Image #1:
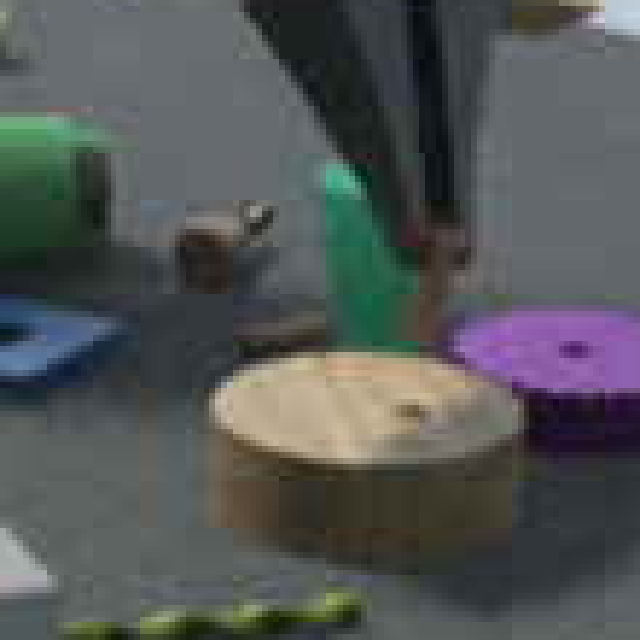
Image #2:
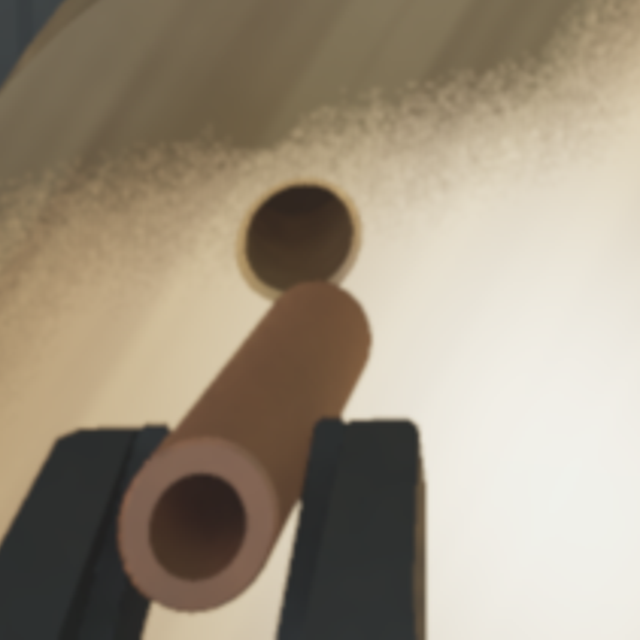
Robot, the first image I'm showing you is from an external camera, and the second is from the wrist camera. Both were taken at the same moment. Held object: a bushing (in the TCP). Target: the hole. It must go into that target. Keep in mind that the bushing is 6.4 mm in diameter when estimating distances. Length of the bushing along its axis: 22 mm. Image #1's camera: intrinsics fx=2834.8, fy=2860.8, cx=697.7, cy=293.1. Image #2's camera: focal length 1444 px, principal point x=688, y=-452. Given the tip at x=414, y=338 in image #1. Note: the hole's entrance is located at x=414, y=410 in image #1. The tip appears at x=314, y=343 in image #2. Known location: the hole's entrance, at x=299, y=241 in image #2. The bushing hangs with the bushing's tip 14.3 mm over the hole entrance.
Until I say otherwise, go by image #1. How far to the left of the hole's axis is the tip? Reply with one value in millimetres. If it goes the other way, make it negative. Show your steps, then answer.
Tip at x=414, y=338, hole at x=414, y=410
Gap along the axis ≈ 14.3 mm
Pushed straight in, it lands at x=411, y=411
Its miss has a component of 3.1 px to the left
Scale that way ≈ 5.35 px/mm
Offset = 3.1 / 5.35 = 0.6 mm
So: 0.6
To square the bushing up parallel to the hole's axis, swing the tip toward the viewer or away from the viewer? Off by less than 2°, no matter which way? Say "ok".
Away
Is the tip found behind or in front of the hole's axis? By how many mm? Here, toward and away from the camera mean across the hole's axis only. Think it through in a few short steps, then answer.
Image #1: tip at x=414, y=338, hole at x=414, y=410
Image #2: tip at x=314, y=343, hole at x=299, y=241
Let g be the gap along the axis, d the offset away from image #1's camera, and s the offset to the right in image #1
s ≈ -0.6 mm
In image #1 it looks 13.2 mm out along the axis: 0.93 g + 0.35 d = 13.2
In image #2 it looks 0.7 mm across the axis (right is positive): -0.76 d - 0.65 s = 0.7
Solving: g = 14.3 mm, d = -0.4 mm
So: 0.4 mm in front
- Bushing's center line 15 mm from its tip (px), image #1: x=439, y=263
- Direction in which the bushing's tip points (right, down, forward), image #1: [-0.32, 0.93, 0.21]
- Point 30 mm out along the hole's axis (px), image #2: x=303, y=504
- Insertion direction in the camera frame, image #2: [-0.26, 0.07, 0.96]
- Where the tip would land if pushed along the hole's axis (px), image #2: x=311, y=241
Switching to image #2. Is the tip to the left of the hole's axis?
No
